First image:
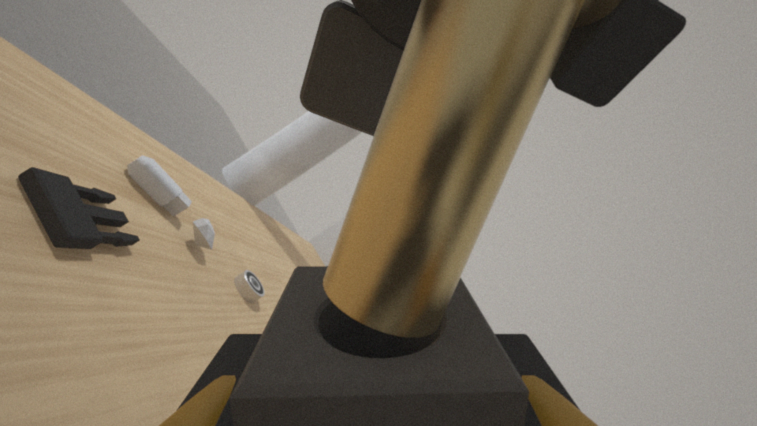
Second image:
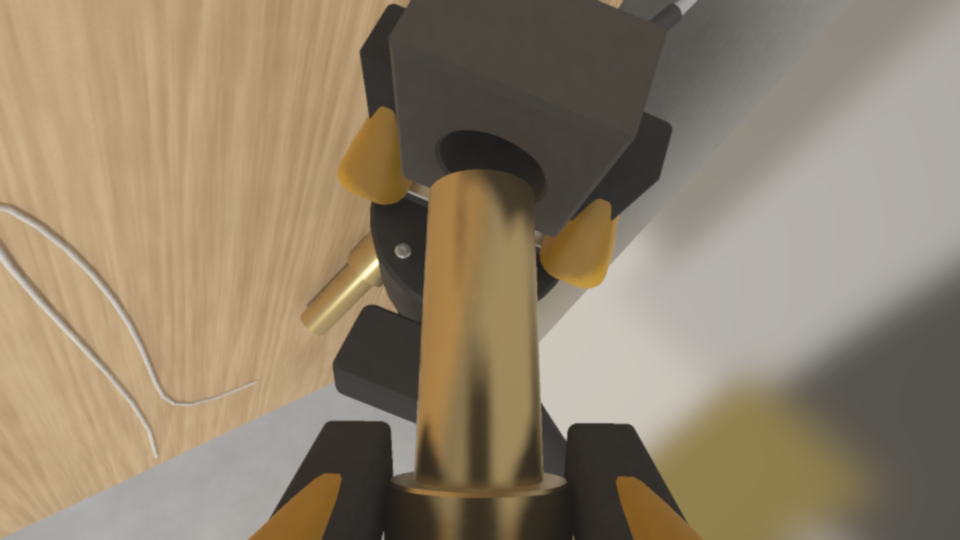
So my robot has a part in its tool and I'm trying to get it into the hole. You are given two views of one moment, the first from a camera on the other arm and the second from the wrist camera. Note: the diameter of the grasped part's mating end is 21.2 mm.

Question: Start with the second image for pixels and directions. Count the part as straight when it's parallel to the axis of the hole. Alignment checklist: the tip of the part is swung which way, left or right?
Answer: left
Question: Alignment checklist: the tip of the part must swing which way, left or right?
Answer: right
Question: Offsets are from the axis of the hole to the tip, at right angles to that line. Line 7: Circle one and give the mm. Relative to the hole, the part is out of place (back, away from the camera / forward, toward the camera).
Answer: Back, away from the camera, 2.4 mm
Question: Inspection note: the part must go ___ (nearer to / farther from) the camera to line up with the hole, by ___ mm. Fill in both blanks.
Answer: Nearer to, 2.4 mm
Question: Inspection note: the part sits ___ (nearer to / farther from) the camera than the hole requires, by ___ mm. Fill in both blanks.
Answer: Farther from, 2.4 mm
